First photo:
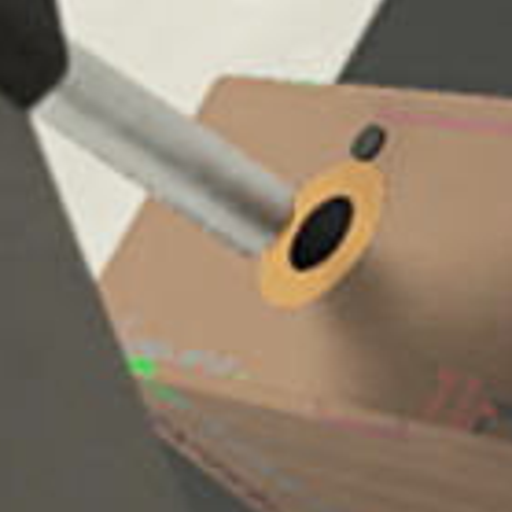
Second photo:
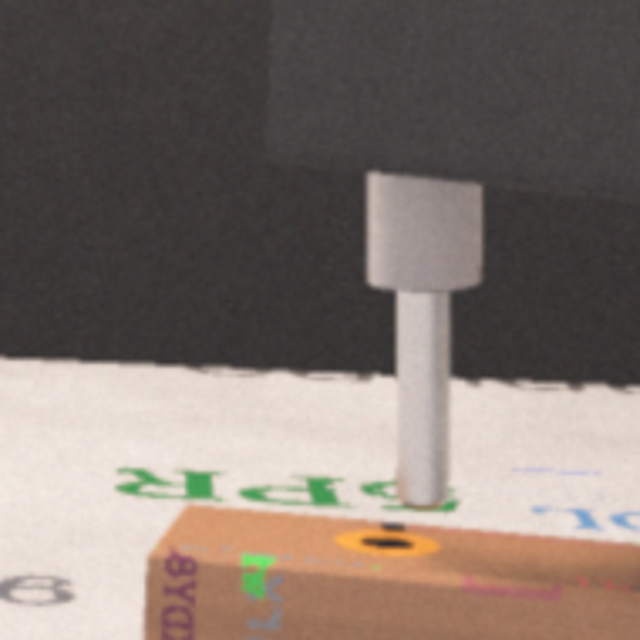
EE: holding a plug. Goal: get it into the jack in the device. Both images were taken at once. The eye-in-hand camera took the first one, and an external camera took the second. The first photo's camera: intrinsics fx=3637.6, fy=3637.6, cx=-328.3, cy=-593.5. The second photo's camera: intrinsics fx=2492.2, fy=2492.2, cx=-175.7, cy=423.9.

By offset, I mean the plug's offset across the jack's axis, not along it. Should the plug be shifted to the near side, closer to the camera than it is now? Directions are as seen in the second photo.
No

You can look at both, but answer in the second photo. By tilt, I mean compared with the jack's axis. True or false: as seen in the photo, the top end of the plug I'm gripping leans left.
True

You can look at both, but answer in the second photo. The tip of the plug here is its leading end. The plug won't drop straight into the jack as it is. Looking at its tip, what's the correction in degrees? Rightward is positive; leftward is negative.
-3.4°

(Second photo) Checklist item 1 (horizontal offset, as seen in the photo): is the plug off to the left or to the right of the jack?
Right

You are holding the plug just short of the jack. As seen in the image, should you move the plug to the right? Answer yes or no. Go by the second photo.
No

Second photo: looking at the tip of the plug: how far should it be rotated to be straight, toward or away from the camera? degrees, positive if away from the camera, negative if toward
-3.6°

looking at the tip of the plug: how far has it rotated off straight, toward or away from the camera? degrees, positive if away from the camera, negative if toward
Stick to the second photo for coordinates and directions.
+3.6°

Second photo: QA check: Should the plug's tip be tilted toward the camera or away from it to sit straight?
The tip should be tilted 3.6° toward the camera.
